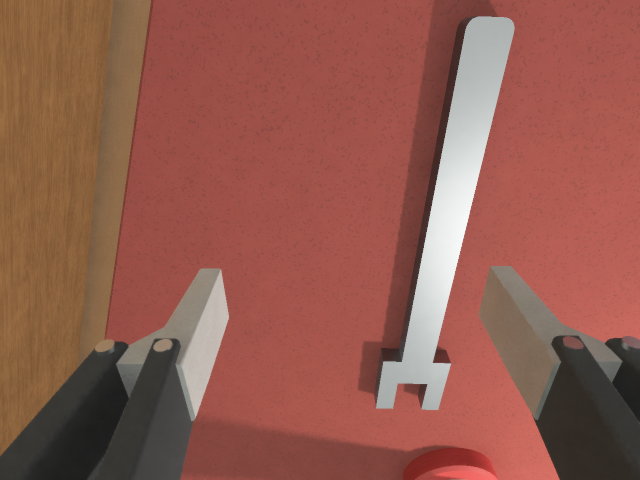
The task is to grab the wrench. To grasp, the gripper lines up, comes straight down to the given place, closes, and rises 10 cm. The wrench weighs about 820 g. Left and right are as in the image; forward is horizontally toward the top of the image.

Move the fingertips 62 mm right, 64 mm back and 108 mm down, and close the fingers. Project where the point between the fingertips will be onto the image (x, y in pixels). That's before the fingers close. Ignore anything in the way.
(429, 273)

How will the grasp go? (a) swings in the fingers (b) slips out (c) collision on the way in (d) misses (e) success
e

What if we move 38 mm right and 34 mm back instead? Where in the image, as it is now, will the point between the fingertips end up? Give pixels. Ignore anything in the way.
(443, 361)

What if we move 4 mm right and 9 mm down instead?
(362, 278)

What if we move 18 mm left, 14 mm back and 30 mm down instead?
(307, 276)

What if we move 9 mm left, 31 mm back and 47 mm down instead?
(327, 286)

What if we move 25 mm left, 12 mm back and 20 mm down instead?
(290, 287)

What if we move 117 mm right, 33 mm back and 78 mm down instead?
(544, 258)

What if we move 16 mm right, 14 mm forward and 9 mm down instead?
(398, 246)

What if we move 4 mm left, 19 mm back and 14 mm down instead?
(340, 309)
